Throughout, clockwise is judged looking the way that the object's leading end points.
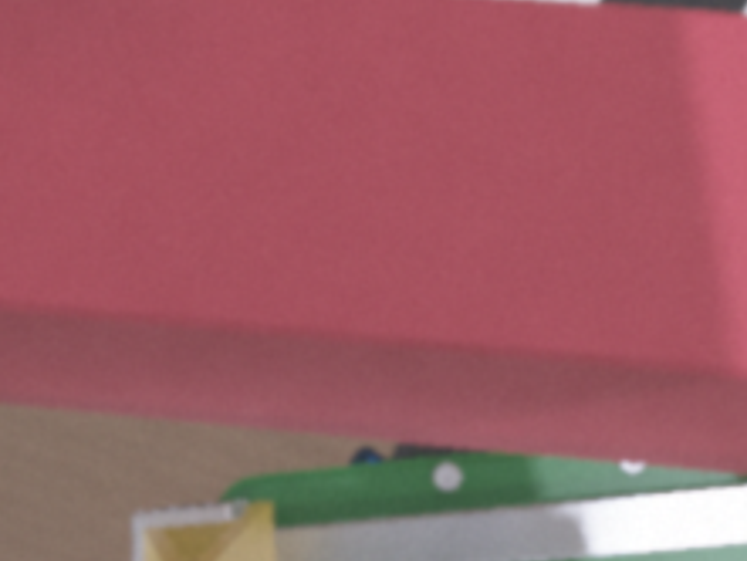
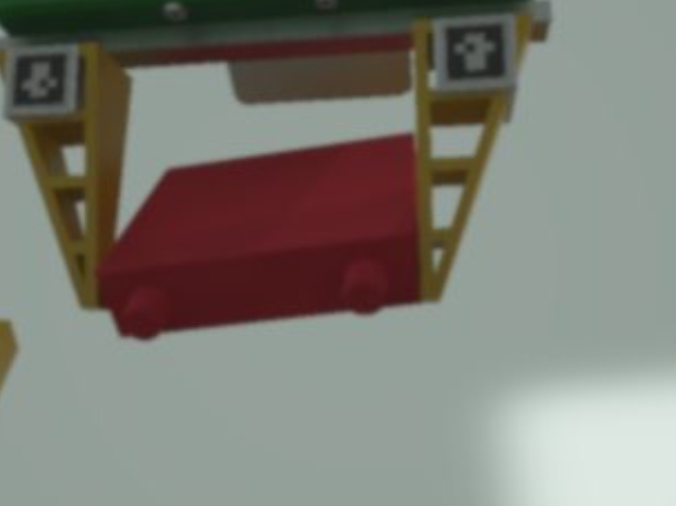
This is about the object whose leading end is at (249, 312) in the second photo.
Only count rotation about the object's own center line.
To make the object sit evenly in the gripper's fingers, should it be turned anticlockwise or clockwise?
Anticlockwise
